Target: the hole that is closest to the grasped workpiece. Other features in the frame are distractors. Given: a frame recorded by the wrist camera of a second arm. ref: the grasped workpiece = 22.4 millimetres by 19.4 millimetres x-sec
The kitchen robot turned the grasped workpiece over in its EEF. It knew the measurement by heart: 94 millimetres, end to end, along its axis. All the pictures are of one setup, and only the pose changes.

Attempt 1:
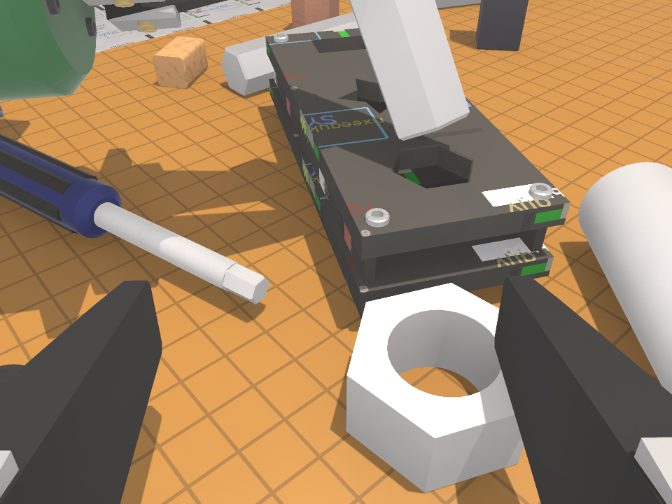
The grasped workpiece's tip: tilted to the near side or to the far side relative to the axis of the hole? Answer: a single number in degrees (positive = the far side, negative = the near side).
-19
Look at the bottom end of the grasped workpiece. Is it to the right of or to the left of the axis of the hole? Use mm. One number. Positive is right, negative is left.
-1.3
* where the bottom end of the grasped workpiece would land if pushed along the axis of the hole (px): [429, 158]
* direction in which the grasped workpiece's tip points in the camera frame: [0.36, 0.89, 0.27]

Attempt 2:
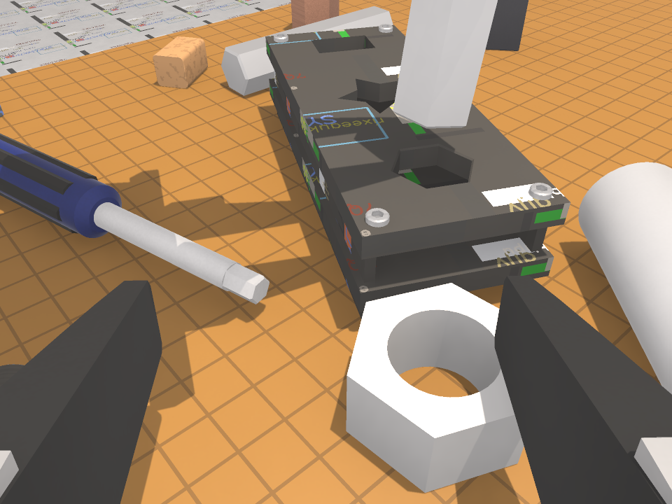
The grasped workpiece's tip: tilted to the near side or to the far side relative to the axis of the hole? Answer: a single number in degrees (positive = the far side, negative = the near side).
-4
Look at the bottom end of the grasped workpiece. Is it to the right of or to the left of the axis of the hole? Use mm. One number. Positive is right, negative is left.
-2.1
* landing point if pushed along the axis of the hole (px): [426, 155]
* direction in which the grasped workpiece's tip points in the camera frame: [-0.11, 0.79, 0.60]

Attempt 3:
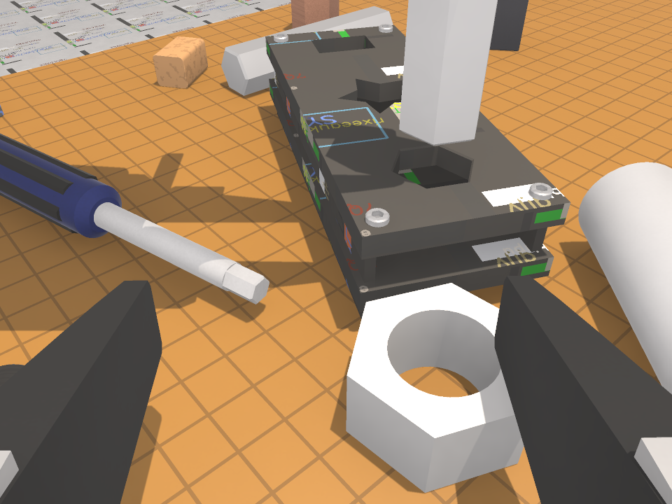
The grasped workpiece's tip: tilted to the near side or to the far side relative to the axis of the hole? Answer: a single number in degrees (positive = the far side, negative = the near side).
0
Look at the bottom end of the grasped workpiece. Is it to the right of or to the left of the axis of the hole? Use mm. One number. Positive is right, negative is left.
0.4
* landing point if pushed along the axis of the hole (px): [434, 164]
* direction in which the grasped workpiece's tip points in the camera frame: [-0.01, 0.77, 0.64]

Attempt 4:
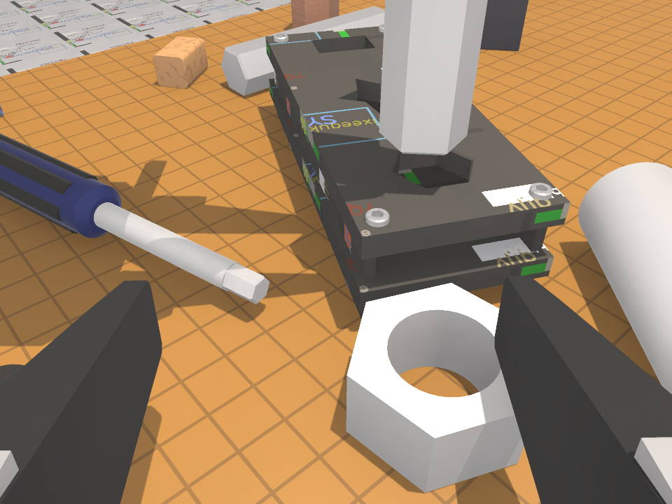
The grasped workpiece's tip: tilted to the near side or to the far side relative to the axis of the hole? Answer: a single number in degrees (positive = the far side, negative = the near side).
0
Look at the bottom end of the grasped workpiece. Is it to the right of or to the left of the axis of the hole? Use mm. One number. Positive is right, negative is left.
-3.6
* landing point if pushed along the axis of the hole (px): [418, 175]
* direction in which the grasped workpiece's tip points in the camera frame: [0.00, 0.77, 0.64]
